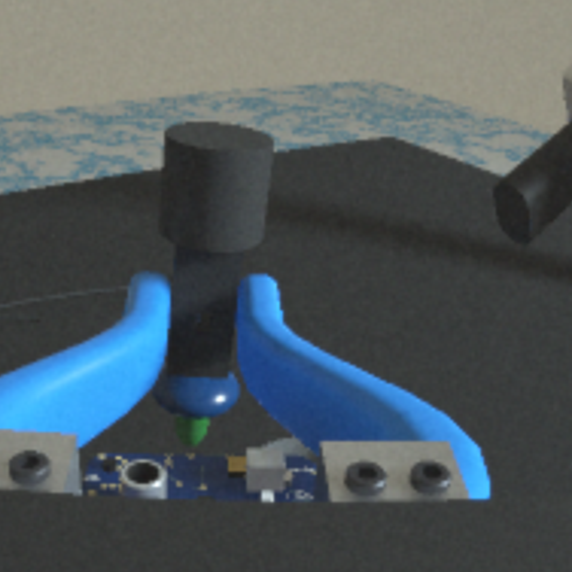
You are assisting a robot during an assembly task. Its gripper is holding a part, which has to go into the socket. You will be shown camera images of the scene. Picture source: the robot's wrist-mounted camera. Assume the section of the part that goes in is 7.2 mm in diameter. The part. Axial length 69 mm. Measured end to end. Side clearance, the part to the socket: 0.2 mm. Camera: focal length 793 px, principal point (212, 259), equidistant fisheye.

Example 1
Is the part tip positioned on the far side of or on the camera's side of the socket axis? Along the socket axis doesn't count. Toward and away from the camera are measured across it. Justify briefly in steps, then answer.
Bottom at (189, 440), socket at (142, 472)
Gap along the axis ≈ 3.6 mm
Pushed straight in, it lands at (189, 453)
Its miss has a component of 20.0 px away from the camera
Scale that way ≈ 2.76 px/mm
Offset = 20.0 / 2.76 = 7.2 mm
Answer: Far side

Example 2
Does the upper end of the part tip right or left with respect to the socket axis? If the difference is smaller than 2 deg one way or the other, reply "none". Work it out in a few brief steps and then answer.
Bottom at (189, 440)
50 mm back along its center line: (210, 232)
If it were straight, that would be at (195, 230)
The difference has a component of 14.9 px right
At about 5.16 px/mm, that's 14.9 / 5.16 = 2.9 mm
Its upper end leans asin(2.9 / 50) = 3° that way, so its bottom points left
Answer: Right
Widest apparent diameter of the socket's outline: 35 px
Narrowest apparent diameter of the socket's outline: 21 px
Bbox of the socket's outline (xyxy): [125, 462, 160, 483]
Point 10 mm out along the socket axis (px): (142, 436)
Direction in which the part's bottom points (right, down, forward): [-0.09, 0.91, 0.40]
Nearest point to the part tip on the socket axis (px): (142, 460)
